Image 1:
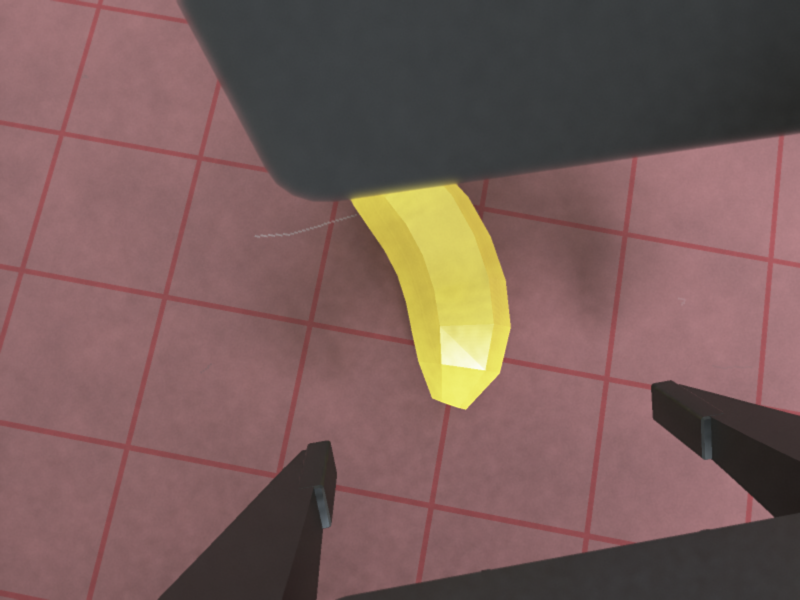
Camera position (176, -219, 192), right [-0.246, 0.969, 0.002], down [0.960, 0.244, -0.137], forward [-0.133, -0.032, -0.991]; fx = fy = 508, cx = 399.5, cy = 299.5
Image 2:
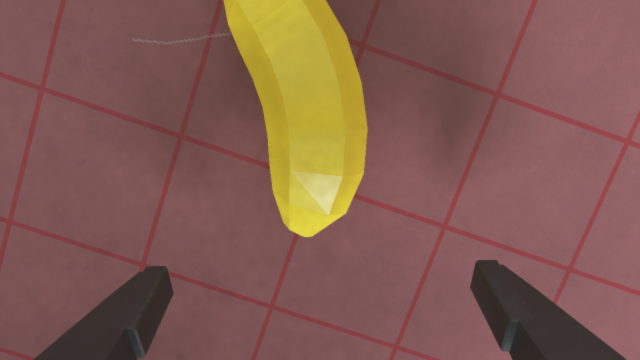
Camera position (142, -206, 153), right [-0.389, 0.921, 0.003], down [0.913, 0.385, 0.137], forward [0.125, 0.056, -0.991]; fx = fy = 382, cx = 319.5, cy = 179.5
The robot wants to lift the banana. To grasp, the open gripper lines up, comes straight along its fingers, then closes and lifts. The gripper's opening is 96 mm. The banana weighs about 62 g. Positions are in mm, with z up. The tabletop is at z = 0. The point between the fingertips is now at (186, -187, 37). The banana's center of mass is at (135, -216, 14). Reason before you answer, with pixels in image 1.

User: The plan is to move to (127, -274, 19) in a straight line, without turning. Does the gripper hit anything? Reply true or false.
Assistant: Path of the gripper's tip: (493, 429) to (282, 197)
Height above the table: 37 mm to 19 mm
After 70 mm, a finger hits the banana at (489, 258).
Answer: true
